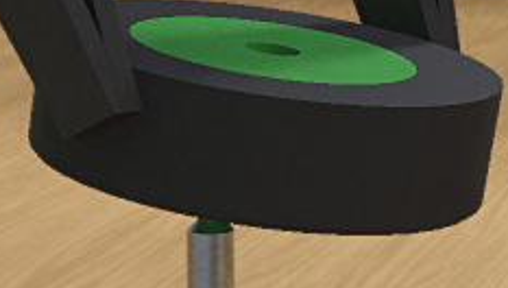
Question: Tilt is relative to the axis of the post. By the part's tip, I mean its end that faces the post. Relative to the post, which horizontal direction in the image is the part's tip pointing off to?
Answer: Left
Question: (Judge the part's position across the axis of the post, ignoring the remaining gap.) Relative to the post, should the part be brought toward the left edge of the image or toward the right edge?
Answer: It should be brought toward the left edge.
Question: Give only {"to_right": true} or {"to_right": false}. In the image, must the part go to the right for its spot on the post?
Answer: {"to_right": false}
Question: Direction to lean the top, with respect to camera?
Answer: Away from the camera.
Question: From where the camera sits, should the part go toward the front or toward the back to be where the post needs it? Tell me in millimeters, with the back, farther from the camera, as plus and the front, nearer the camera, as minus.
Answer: +9.8 mm
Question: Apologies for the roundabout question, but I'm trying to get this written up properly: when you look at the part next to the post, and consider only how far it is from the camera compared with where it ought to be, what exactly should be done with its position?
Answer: Move it farther from the camera
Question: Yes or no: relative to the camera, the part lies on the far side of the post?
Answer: No
